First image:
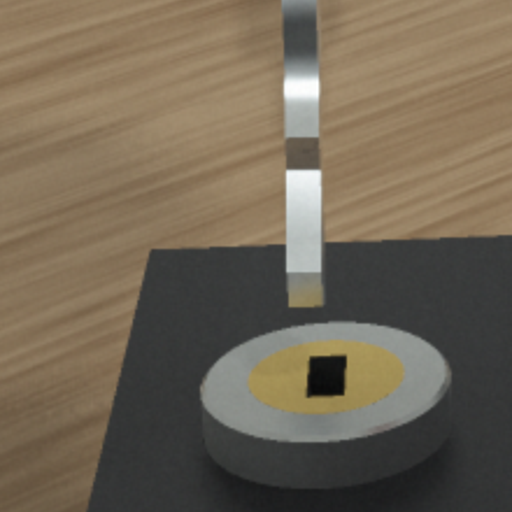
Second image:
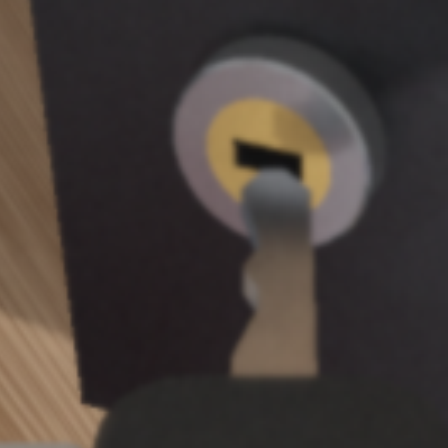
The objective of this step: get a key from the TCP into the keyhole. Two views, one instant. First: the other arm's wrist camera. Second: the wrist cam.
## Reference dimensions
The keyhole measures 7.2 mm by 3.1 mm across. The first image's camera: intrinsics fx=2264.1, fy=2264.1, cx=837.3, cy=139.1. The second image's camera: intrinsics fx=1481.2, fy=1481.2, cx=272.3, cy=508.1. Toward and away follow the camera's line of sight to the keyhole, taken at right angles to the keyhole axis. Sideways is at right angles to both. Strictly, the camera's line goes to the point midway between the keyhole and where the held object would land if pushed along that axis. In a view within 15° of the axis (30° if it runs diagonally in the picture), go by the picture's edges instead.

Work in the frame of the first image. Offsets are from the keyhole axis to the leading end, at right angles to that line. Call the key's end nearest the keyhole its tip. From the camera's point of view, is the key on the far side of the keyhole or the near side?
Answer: The far side

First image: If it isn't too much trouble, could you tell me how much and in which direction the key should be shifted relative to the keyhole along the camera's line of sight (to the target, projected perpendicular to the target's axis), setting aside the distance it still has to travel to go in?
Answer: 2.8 mm toward the camera

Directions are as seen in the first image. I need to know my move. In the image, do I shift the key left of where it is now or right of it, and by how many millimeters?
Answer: Right of it, 1.3 mm

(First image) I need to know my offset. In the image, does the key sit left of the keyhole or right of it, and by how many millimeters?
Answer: Left of it, 1.3 mm

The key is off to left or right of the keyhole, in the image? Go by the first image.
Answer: Left

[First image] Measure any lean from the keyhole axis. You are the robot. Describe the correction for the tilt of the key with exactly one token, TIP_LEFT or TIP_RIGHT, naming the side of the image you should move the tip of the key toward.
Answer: TIP_RIGHT

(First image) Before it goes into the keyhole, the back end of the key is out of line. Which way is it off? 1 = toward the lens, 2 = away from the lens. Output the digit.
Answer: 2

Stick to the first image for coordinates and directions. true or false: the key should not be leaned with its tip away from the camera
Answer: false

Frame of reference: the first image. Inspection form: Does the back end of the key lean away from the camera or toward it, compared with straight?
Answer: The back end leans 22.6° away from the camera.
